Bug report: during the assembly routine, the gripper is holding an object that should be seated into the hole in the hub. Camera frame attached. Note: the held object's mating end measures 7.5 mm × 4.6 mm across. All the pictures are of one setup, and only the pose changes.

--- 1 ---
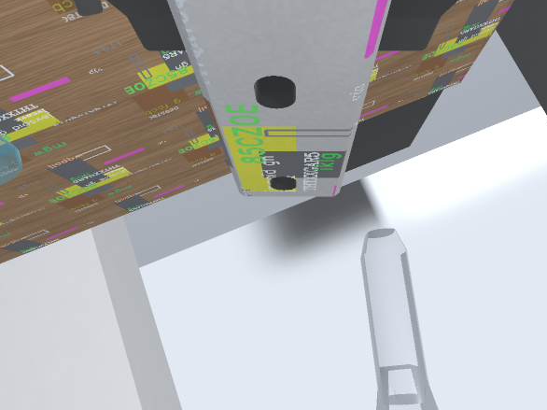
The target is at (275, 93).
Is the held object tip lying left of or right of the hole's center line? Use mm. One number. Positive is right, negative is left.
12
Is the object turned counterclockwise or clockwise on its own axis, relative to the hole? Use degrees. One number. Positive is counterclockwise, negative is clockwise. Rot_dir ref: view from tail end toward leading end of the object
0.0
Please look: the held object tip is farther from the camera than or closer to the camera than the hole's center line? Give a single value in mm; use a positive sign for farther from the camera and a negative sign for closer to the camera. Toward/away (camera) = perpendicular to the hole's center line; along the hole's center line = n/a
-3
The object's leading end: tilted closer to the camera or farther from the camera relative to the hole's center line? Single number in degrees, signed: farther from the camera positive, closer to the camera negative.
-1.6
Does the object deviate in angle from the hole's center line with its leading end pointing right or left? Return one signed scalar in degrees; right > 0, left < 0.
-5.1

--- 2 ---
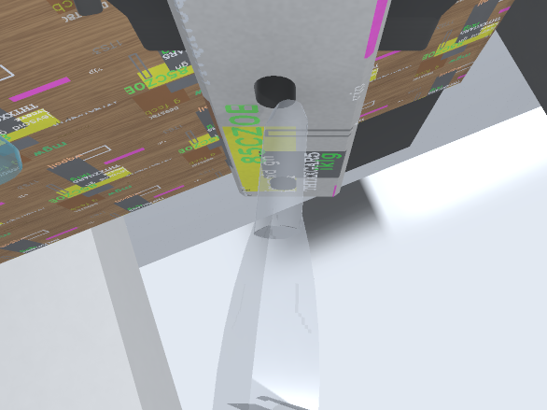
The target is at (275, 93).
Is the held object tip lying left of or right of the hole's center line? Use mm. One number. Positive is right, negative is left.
2
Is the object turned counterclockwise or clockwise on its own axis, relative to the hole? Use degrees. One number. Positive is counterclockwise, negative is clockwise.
-25.9
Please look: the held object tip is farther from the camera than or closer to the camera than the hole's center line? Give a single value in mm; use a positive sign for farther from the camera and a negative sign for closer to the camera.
1
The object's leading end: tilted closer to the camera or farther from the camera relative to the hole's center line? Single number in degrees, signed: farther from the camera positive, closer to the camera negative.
0.2
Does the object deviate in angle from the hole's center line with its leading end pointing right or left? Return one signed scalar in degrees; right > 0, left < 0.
3.8

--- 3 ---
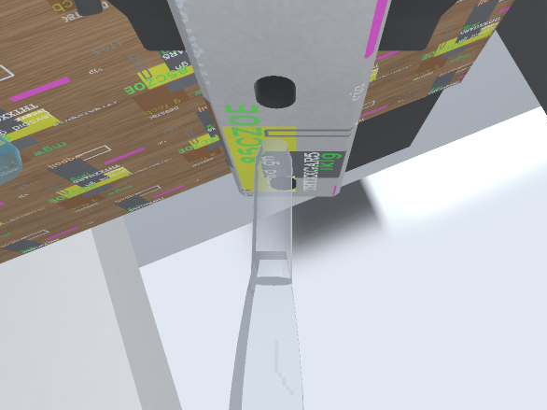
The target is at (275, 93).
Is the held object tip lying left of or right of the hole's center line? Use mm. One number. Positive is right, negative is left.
0
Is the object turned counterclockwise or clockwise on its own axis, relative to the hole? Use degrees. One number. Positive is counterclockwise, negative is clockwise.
0.0
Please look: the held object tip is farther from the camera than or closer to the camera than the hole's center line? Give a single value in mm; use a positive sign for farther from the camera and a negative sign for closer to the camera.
0
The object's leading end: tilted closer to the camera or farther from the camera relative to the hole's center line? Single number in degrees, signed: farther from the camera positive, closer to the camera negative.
0.0
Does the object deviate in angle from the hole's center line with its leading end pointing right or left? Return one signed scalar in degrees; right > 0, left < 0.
0.0

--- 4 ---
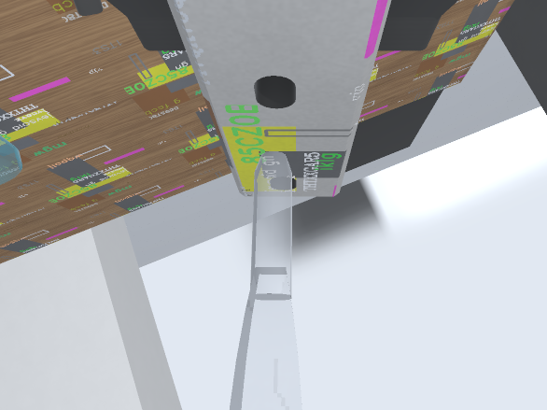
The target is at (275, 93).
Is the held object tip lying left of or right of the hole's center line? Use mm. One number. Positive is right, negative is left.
0
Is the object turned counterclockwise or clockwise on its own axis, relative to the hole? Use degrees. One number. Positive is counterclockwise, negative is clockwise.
0.0
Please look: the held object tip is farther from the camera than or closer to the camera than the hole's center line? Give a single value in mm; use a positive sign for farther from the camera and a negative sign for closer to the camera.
0
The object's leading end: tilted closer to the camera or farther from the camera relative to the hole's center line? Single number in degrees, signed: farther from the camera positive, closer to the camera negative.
0.2
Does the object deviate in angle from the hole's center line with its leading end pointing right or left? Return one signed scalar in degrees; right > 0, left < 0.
0.1

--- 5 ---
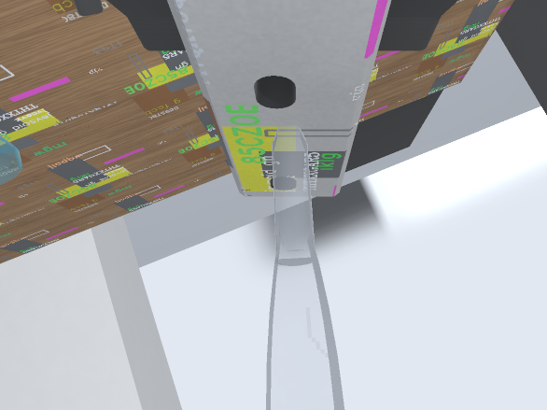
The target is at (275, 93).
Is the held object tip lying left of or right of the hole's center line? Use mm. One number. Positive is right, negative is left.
2
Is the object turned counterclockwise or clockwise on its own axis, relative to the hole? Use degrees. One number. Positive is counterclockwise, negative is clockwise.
-1.0
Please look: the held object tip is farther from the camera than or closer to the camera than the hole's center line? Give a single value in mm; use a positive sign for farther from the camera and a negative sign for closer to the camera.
2
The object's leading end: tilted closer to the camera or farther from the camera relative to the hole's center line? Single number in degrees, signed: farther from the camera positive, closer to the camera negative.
4.2
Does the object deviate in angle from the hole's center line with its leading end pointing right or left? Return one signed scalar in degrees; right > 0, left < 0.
-3.0

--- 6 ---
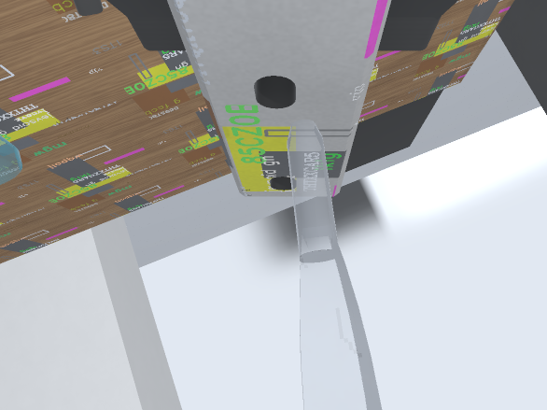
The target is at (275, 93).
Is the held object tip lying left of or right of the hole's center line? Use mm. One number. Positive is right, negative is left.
4
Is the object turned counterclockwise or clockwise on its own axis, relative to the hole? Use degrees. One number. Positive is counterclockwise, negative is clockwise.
0.0
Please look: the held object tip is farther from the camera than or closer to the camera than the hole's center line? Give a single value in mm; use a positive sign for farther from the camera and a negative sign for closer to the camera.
1
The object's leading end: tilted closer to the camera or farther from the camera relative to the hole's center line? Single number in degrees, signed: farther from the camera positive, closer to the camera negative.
0.6
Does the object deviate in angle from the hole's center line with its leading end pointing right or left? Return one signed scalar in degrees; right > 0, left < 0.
-6.4

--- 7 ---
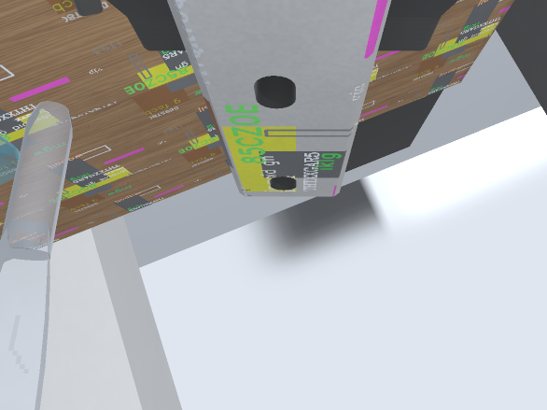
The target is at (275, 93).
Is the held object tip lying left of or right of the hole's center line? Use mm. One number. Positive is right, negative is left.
-26
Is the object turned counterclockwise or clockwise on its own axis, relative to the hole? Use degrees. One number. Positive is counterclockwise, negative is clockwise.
-25.1
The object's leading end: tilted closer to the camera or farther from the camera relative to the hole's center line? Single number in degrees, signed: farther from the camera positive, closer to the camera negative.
0.0
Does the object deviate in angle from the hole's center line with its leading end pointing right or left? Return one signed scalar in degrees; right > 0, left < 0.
0.0
